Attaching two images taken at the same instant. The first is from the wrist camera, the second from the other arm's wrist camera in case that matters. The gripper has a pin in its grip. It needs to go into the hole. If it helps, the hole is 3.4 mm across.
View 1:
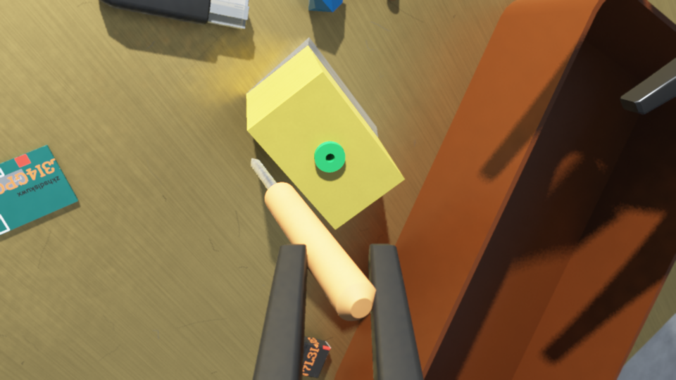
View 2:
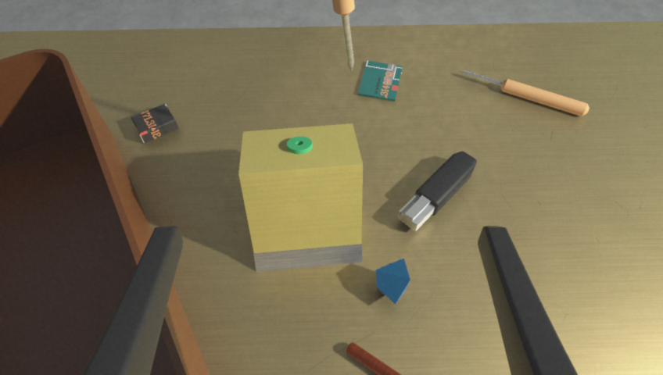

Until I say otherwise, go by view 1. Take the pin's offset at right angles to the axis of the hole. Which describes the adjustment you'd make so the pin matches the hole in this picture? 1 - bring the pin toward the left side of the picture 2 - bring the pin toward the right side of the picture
2

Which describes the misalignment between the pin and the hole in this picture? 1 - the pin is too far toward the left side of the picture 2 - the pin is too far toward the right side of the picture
1

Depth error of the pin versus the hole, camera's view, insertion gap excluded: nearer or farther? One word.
nearer

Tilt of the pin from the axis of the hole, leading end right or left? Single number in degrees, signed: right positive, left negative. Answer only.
-13

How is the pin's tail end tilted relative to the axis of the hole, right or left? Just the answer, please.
right
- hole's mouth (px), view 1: (330, 157)
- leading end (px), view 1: (252, 159)
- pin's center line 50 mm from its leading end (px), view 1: (306, 233)
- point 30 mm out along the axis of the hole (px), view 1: (343, 193)
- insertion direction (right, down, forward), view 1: [-0.15, -0.42, 0.90]
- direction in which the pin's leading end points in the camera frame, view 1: [-0.37, -0.38, 0.85]
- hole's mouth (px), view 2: (299, 143)
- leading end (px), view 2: (351, 70)
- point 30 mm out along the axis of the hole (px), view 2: (294, 80)
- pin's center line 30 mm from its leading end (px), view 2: (343, 7)
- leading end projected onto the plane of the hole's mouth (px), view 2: (351, 121)
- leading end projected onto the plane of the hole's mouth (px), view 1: (251, 131)

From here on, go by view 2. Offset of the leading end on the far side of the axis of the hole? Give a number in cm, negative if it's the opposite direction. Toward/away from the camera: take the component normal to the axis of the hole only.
1.69
